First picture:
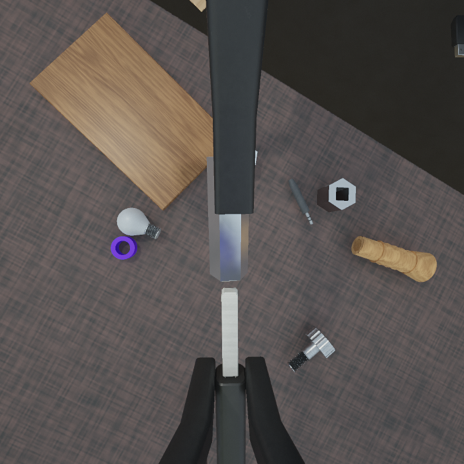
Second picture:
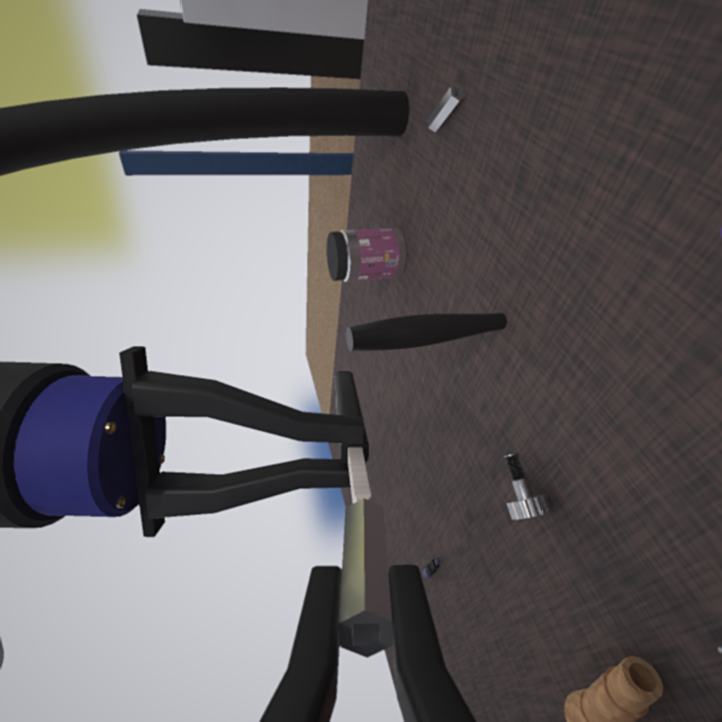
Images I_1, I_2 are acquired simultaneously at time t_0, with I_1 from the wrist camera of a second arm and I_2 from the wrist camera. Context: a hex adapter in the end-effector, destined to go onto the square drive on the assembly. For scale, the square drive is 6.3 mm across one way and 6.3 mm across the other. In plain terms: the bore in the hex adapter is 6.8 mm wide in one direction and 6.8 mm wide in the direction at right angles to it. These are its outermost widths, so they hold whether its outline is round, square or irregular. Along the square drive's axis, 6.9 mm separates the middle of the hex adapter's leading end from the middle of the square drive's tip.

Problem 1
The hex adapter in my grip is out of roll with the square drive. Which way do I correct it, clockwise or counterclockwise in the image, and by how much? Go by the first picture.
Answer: Clockwise, by 4.8°.
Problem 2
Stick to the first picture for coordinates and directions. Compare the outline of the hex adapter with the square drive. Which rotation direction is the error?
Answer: Counterclockwise
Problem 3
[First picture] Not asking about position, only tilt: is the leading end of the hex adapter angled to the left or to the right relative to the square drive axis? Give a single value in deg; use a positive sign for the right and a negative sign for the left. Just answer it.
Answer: -0.3
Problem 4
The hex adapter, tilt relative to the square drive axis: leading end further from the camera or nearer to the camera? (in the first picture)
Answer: further
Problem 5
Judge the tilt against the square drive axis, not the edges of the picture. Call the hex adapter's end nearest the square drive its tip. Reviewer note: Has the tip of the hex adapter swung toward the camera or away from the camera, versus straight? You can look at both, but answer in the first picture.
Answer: The tip has swung 5.2° away from the camera.
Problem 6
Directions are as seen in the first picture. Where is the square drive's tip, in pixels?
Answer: [229, 290]
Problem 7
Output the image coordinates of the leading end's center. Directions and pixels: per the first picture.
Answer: [229, 273]
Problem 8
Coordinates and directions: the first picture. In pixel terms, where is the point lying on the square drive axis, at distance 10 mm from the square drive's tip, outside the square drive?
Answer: [229, 266]
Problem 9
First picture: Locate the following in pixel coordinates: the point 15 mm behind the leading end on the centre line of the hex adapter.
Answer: [228, 237]
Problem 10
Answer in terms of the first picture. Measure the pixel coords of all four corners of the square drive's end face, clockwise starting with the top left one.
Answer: [223, 287], [235, 287], [236, 292], [222, 293]
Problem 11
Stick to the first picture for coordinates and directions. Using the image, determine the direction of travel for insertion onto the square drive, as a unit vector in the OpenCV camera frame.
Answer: [0.01, 0.98, 0.21]
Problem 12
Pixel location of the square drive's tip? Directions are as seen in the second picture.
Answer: [362, 504]
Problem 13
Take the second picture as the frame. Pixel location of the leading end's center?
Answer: [364, 516]
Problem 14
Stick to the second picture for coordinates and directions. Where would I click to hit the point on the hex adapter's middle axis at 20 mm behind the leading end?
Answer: [365, 559]
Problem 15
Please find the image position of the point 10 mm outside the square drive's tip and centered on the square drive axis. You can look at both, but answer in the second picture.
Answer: [365, 522]
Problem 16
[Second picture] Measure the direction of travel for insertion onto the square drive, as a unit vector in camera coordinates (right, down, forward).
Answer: [-0.09, -0.27, 0.96]
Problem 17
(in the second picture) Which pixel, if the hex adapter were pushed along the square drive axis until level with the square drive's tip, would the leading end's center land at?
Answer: [362, 504]
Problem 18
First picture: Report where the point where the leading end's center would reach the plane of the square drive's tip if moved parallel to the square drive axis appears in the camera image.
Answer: [229, 290]
